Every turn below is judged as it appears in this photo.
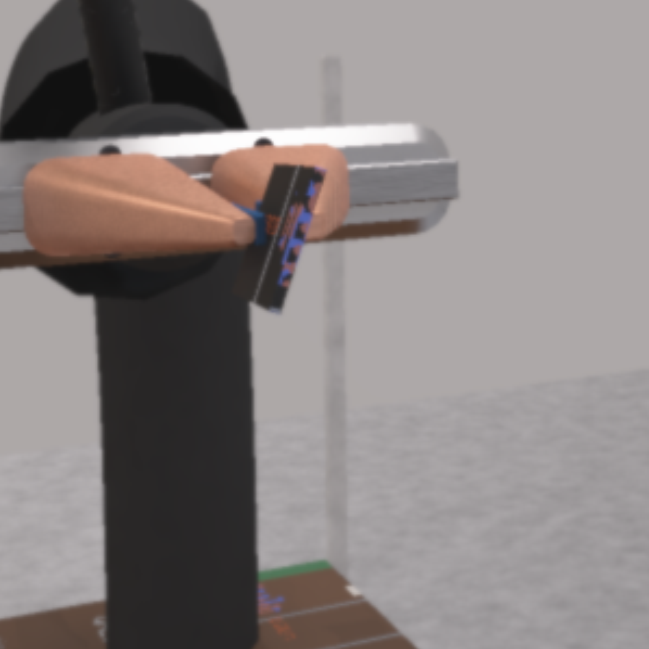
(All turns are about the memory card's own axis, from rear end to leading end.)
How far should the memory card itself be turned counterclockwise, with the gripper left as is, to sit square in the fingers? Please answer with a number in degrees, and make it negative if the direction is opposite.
+20
